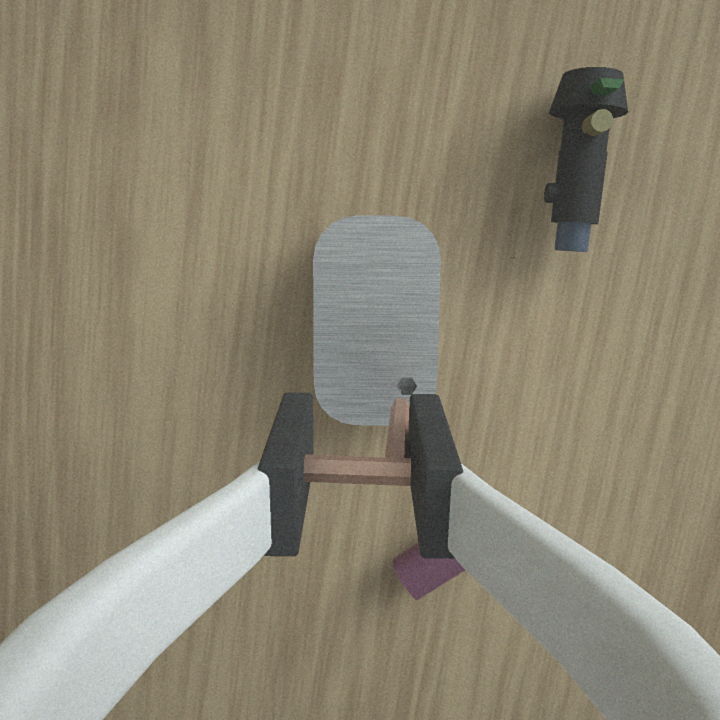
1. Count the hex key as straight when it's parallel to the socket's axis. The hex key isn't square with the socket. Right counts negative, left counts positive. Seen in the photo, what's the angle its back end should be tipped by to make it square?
-3°
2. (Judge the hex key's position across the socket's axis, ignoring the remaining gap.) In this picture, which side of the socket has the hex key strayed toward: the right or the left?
It has strayed toward the left.
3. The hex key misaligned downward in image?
Yes
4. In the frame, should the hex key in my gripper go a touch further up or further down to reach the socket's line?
up
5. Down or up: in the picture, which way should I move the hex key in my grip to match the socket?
up
